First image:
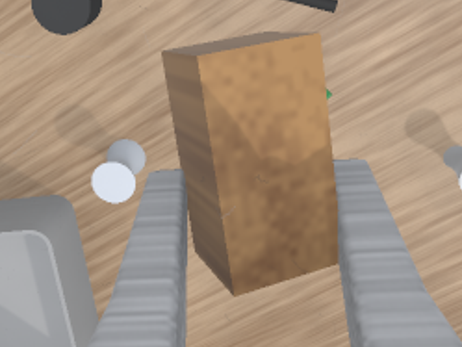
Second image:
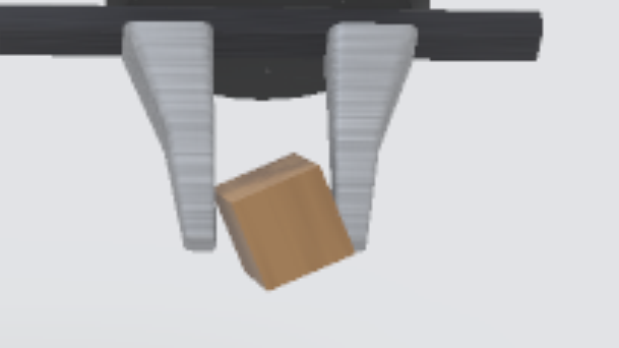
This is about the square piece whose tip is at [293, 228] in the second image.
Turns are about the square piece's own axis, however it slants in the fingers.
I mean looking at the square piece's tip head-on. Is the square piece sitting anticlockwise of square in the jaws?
yes
